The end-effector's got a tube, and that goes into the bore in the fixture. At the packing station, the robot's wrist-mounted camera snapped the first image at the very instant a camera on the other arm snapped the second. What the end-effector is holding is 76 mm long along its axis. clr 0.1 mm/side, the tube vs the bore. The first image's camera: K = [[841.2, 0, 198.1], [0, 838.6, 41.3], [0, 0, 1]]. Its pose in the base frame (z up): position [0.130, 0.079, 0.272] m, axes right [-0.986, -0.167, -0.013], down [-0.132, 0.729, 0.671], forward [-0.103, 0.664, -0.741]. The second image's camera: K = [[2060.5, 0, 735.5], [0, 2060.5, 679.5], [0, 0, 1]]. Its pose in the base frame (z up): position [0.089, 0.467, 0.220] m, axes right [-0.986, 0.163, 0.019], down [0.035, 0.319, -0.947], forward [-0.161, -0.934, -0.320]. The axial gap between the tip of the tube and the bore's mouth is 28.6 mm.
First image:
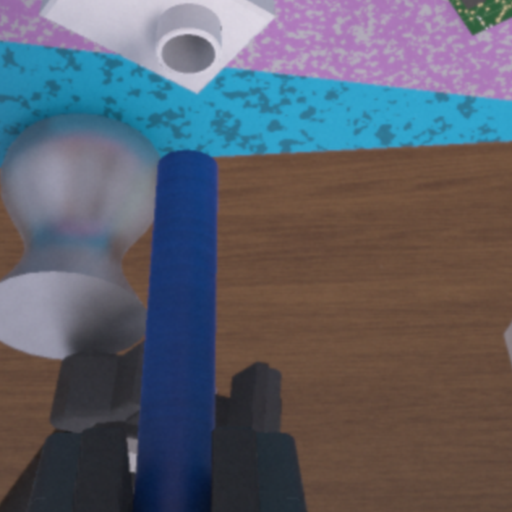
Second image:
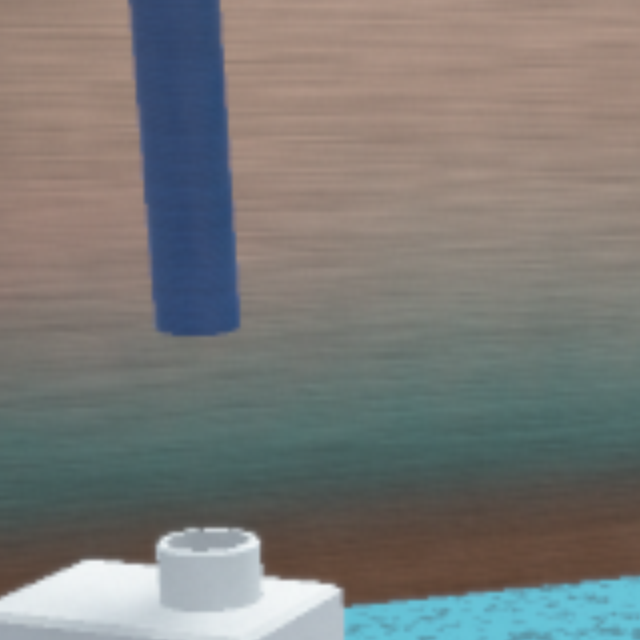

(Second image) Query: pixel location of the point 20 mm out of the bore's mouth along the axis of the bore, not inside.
[198, 391]
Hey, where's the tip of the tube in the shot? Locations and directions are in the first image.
[187, 167]
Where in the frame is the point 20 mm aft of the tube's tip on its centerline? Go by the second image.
[186, 168]
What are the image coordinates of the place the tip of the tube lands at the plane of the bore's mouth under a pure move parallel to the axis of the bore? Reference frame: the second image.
[212, 541]
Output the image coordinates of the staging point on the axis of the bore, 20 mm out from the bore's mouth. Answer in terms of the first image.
[186, 128]
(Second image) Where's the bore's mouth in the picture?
[207, 540]
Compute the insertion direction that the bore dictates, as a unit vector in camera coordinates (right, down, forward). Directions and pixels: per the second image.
[-0.02, 0.95, 0.32]
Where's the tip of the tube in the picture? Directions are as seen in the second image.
[198, 326]
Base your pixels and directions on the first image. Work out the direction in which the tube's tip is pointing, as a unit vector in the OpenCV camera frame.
[0.03, -0.73, 0.68]
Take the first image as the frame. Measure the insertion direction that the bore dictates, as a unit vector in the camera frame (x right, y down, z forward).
[0.01, -0.67, 0.74]
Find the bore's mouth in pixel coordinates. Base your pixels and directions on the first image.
[188, 54]
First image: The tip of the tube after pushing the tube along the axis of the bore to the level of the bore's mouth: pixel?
[190, 56]
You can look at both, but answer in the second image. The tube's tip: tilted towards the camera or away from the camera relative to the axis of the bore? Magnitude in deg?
5.2 degrees away
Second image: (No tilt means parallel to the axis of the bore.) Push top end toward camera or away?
away
